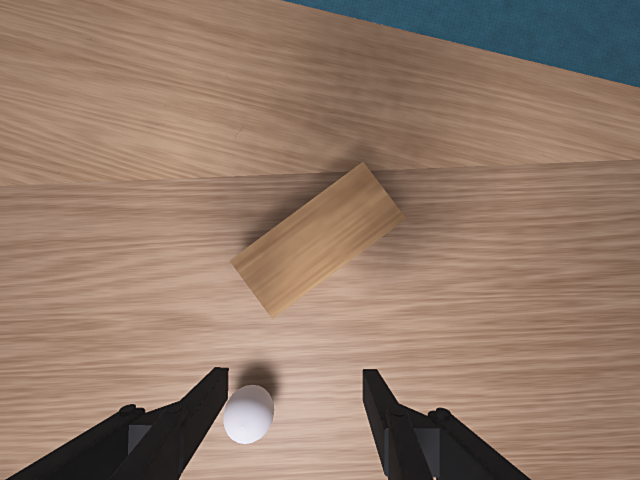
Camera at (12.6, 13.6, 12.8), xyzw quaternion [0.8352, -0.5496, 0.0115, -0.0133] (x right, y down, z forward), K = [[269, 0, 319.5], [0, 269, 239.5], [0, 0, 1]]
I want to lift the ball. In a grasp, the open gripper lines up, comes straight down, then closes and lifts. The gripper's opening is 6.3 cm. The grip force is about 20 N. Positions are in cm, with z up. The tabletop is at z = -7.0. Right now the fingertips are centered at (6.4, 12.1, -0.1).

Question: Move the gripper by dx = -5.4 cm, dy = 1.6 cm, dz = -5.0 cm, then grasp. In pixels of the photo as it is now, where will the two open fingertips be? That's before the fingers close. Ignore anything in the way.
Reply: (198, 412) and (295, 413)

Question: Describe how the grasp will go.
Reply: It's held firmly, and lifts cleanly.
